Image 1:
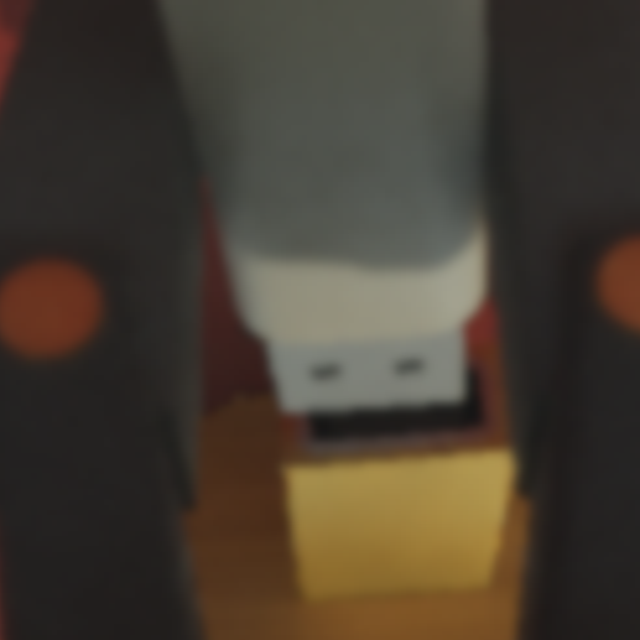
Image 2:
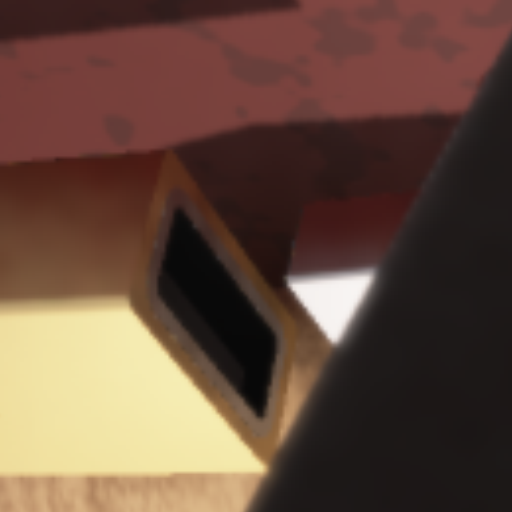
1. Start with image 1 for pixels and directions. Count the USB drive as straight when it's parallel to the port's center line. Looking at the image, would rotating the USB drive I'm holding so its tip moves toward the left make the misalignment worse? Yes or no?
No

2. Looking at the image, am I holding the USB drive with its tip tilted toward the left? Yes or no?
No

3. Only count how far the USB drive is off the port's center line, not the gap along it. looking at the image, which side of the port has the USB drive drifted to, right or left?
left

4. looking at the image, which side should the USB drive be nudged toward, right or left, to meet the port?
right

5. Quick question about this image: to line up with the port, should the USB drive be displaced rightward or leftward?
It should be displaced rightward.

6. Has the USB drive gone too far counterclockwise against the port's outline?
No

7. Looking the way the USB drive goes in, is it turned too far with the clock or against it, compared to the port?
With it

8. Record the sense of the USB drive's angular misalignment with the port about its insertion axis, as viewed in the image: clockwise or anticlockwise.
clockwise

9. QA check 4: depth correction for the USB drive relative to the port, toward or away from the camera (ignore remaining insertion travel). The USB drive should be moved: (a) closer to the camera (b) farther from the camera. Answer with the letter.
b

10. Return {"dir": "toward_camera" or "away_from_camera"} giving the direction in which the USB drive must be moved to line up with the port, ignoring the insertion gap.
{"dir": "away_from_camera"}

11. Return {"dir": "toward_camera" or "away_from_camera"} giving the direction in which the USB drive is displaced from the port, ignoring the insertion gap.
{"dir": "toward_camera"}
